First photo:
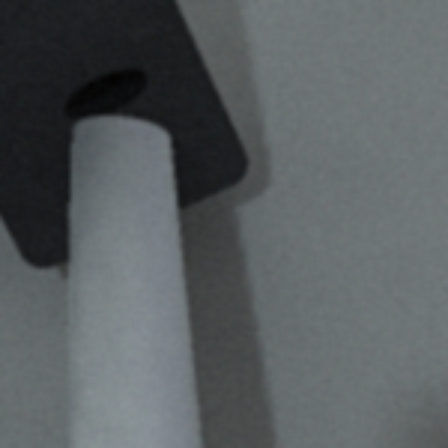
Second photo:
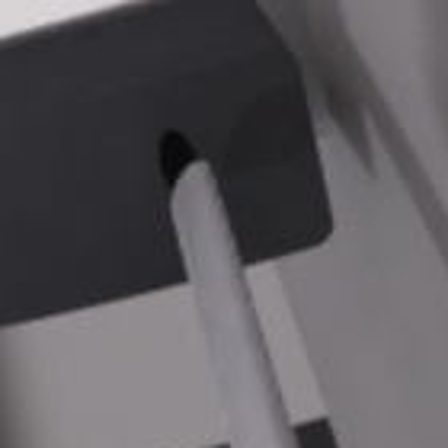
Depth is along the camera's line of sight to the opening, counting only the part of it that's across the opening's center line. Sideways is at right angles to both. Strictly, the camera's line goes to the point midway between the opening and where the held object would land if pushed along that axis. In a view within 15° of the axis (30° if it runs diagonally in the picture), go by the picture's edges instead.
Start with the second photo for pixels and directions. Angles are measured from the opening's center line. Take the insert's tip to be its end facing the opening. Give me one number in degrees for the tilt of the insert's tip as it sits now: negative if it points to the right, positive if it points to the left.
+2°
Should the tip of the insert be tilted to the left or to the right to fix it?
The tip should be tilted to the right.
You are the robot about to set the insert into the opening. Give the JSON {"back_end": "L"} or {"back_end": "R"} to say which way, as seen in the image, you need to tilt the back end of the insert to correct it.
{"back_end": "L"}
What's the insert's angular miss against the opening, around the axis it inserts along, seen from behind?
25 degrees clockwise
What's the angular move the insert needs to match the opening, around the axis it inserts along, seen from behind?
25 degrees counterclockwise
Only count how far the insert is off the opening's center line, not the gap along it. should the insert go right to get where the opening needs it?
no
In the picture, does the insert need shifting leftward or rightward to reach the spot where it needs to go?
It needs shifting leftward.
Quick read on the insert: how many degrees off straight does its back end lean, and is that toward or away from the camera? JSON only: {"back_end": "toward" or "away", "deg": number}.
{"back_end": "away", "deg": 17}
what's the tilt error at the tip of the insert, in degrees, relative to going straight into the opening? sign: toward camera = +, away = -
+17°
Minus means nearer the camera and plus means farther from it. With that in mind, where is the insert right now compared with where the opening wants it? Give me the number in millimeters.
+1 mm
